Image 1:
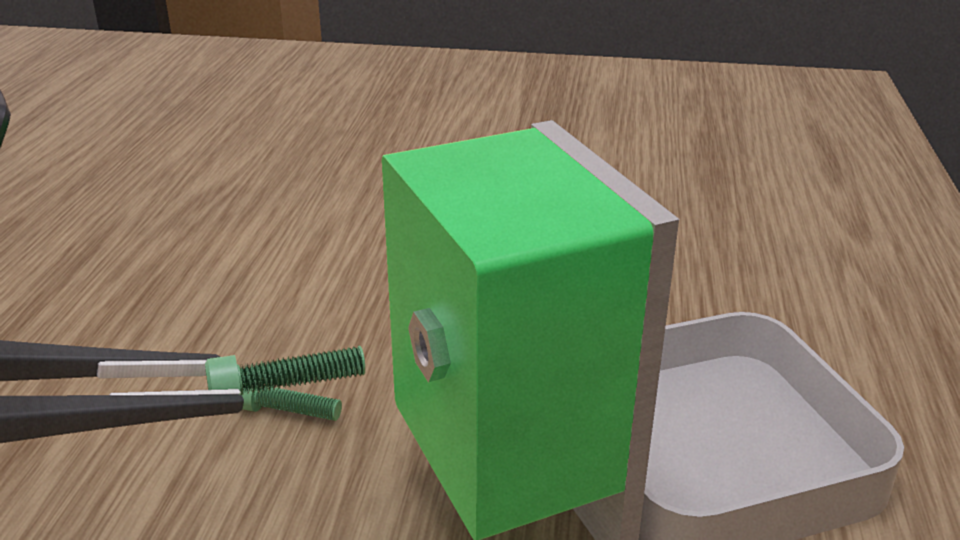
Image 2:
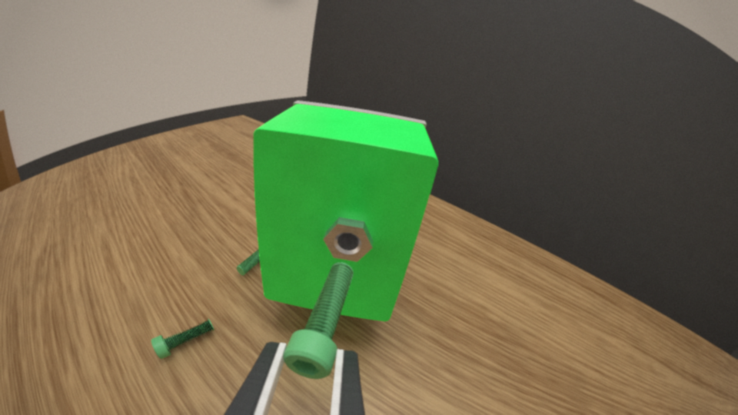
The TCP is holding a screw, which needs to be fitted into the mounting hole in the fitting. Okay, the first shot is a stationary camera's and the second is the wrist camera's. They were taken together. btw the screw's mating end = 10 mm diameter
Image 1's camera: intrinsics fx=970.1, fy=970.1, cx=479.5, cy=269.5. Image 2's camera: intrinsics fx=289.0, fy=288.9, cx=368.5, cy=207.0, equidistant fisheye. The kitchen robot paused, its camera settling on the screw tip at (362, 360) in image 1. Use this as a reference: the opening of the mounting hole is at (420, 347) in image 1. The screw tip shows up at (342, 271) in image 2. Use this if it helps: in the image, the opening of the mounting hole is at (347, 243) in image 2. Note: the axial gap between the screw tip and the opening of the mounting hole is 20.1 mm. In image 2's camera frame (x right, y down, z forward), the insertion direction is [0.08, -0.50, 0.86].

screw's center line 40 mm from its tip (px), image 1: (234, 380)
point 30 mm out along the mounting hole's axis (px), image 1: (332, 369)
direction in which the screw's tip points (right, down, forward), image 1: [0.95, -0.13, 0.29]
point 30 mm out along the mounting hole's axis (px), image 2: (337, 289)
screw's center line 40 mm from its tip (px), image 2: (313, 347)
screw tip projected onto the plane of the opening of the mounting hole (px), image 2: (348, 242)
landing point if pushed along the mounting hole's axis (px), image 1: (421, 345)
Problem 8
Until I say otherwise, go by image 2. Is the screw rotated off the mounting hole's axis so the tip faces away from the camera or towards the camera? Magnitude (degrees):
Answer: away, 2 degrees
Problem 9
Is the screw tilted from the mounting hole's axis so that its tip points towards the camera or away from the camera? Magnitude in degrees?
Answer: away, 2 degrees
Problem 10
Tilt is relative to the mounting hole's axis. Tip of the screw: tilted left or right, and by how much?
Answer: Right by 6°
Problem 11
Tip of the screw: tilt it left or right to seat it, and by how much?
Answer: Left by 6°
